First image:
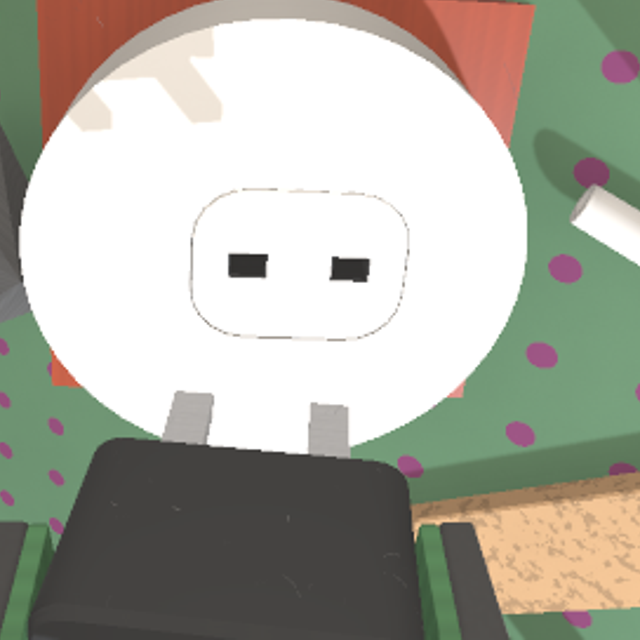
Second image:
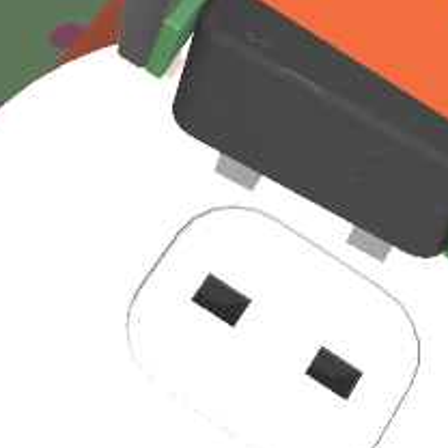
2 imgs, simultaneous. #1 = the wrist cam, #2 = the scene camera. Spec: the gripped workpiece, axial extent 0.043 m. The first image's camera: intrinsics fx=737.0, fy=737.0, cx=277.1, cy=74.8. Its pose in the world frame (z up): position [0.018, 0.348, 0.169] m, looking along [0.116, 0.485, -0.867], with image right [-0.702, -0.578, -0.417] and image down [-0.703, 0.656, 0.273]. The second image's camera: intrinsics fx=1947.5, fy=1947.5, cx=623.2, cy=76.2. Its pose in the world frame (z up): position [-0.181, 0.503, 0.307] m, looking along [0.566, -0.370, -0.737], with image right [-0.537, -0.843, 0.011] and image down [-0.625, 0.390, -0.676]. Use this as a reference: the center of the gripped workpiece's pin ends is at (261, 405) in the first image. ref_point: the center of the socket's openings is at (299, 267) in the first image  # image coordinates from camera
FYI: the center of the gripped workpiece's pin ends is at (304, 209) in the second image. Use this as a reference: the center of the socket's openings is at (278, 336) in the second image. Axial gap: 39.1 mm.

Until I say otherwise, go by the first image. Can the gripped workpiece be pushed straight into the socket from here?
Not yet. Tilt the gripped workpiece's back end 6° right, pivoting on its tip. Shift the gripped workpiece 8.5 mm right and 0.6 mm to the far side. Then slide it straight in.
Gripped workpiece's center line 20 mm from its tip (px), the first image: (247, 512)
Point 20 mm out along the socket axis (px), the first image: (305, 329)
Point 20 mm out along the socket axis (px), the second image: (314, 288)
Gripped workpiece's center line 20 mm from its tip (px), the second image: (333, 138)
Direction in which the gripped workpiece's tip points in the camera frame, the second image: [-0.33, 0.55, 0.77]
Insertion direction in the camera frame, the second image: [-0.42, 0.48, 0.77]
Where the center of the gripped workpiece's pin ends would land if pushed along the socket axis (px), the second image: (233, 310)
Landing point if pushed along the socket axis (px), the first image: (259, 267)
